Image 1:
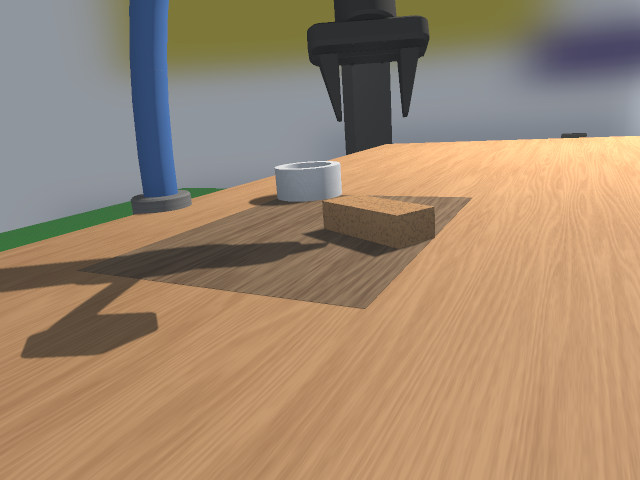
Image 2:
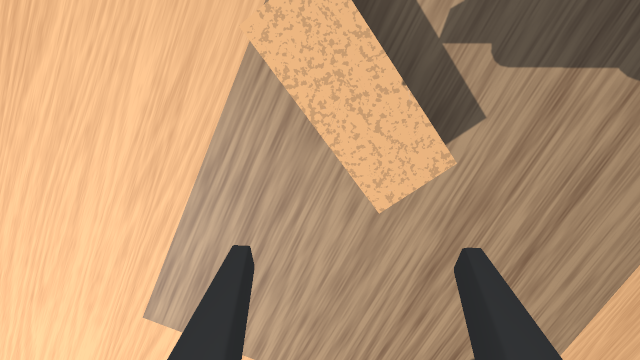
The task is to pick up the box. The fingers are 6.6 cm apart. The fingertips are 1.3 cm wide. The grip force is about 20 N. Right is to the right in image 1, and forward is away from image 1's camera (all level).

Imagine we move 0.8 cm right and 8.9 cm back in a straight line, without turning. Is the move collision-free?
Yes
